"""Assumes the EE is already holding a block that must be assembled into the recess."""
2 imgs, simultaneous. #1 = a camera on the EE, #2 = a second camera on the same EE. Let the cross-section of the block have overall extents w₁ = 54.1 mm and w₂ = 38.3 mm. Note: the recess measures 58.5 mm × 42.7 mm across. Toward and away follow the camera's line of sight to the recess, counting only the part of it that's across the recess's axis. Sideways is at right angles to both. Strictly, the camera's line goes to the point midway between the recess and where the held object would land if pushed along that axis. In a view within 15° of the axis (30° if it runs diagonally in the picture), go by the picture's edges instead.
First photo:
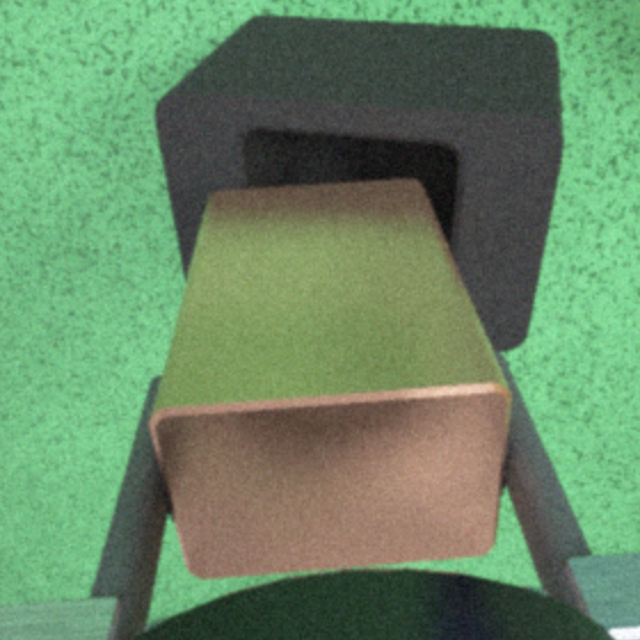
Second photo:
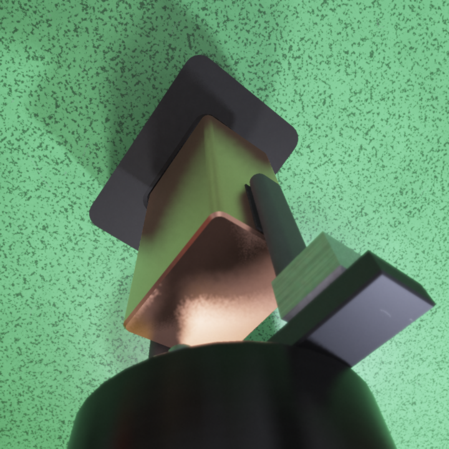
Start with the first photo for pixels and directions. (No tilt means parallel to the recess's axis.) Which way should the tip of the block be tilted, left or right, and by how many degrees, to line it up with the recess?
Right, 12.3 degrees

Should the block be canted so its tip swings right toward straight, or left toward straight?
Right

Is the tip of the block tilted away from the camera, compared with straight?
Yes

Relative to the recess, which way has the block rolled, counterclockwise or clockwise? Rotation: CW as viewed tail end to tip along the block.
counterclockwise

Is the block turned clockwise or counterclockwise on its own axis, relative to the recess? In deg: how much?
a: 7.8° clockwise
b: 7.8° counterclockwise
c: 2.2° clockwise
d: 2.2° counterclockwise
d

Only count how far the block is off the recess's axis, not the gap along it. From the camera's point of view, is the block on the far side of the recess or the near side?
The far side
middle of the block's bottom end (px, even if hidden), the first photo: (319, 253)
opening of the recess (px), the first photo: (347, 213)
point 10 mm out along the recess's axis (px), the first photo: (339, 231)
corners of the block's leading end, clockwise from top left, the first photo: (209, 193), (419, 180), (417, 305), (229, 319)
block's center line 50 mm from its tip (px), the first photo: (328, 361)
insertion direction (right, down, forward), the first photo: [0.20, -0.63, 0.75]
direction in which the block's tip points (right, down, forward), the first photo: [-0.07, -0.55, 0.83]
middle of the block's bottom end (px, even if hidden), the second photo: (207, 177)
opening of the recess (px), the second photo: (205, 181)
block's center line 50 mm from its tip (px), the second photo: (211, 232)
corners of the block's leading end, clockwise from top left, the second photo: (206, 114), (267, 156), (207, 229), (149, 197)
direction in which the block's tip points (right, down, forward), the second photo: [-0.07, -0.55, 0.83]
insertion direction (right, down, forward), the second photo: [-0.15, -0.28, 0.95]
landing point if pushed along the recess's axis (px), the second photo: (204, 172)
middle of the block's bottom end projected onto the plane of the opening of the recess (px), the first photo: (333, 222)

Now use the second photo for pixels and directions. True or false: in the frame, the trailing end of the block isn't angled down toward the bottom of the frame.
False

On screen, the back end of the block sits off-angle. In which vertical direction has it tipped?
Down
